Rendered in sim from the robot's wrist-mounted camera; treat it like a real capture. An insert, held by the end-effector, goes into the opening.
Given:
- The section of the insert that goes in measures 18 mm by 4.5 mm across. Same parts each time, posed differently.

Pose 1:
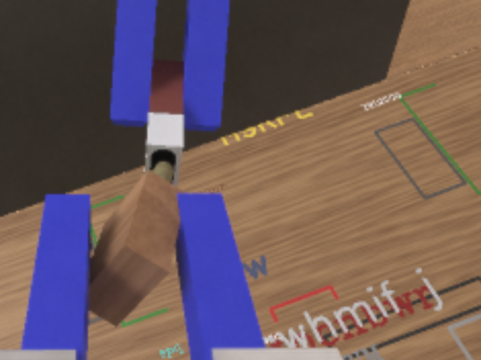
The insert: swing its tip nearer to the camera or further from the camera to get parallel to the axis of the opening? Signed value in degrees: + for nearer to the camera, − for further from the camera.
17
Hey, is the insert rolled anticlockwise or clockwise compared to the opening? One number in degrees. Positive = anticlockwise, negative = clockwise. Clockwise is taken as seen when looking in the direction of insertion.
-27
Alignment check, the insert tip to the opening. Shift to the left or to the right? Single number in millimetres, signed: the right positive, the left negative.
2.6
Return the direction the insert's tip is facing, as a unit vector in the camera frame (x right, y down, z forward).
[0.22, -0.50, 0.84]

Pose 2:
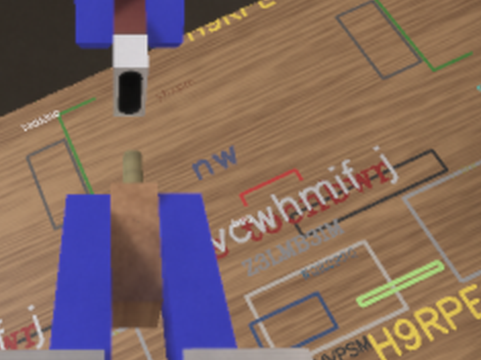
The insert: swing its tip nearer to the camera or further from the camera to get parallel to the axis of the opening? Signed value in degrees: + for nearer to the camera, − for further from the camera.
0
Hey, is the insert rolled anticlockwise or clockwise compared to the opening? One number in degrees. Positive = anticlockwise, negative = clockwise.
0
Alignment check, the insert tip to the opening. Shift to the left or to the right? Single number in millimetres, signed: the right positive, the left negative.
0.0
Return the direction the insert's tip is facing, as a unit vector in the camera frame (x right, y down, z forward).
[-0.01, -0.85, 0.53]

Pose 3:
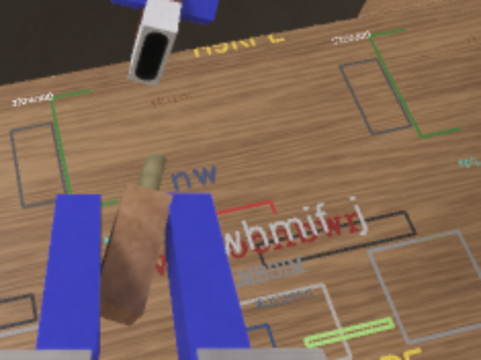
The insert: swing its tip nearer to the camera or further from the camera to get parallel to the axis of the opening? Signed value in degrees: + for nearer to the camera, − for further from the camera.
-9
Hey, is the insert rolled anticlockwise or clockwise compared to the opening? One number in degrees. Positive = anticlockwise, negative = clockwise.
1
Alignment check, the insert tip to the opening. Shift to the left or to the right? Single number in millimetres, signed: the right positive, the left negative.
-4.8
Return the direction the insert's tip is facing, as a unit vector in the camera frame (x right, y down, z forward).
[0.27, -0.87, 0.42]

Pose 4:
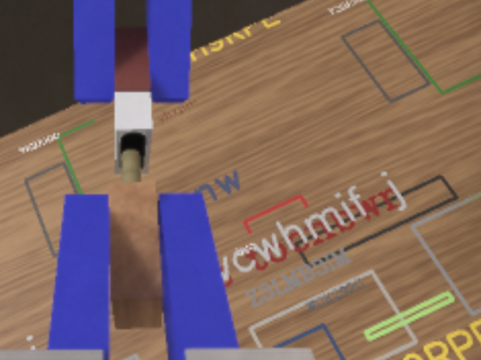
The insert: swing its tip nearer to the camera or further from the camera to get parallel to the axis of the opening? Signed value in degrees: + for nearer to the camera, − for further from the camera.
2
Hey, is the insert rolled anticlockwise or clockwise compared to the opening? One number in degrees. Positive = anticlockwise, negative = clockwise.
3
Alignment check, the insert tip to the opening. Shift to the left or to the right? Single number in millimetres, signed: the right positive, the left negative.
0.4
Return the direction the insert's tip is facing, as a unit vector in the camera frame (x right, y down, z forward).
[-0.02, -0.83, 0.56]

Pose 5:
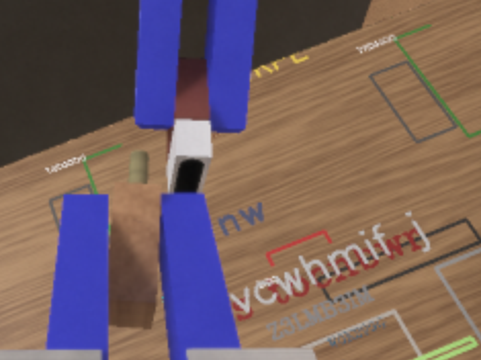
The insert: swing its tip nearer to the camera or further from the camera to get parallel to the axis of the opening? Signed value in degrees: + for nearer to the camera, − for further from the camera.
-2
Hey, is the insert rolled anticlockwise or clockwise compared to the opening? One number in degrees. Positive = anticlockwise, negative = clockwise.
1
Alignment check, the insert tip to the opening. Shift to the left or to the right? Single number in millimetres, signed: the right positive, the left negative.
12.4
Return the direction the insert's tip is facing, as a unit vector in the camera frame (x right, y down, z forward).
[0.08, -0.85, 0.53]

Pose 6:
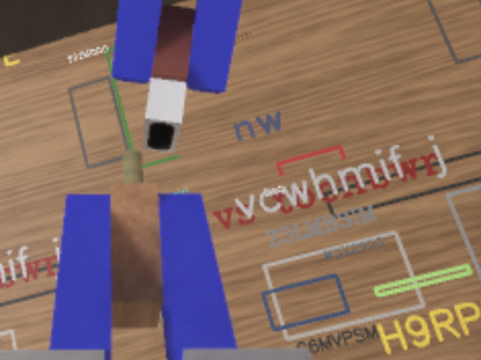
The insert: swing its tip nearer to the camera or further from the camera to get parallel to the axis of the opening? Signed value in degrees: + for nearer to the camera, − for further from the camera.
11
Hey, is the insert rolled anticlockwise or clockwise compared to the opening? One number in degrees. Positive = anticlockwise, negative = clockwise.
0
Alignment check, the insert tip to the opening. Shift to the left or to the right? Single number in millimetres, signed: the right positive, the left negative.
6.0
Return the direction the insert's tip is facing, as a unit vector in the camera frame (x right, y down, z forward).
[-0.01, -0.85, 0.53]
